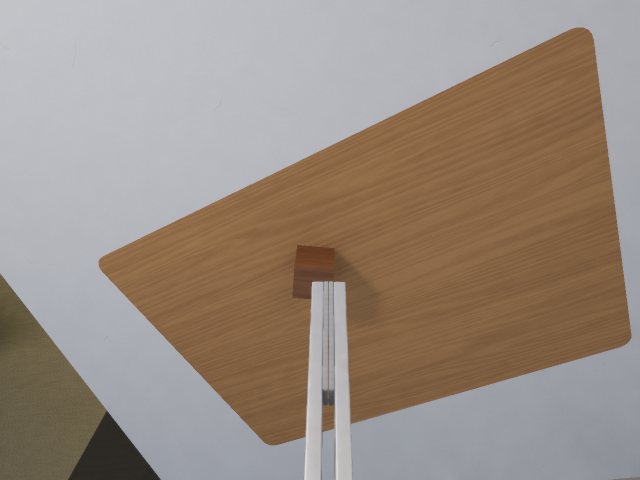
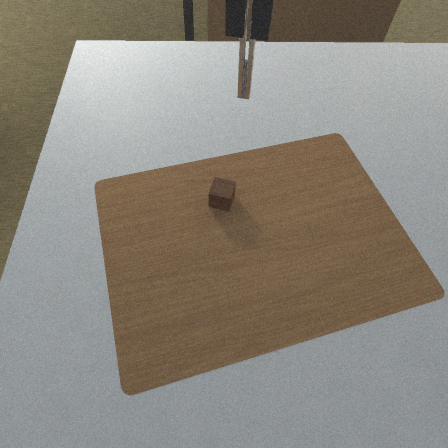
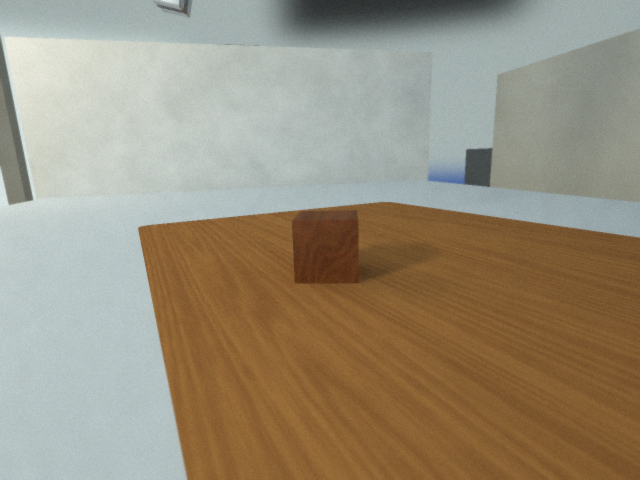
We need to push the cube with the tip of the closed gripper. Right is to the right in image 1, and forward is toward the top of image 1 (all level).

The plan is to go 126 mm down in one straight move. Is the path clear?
No.
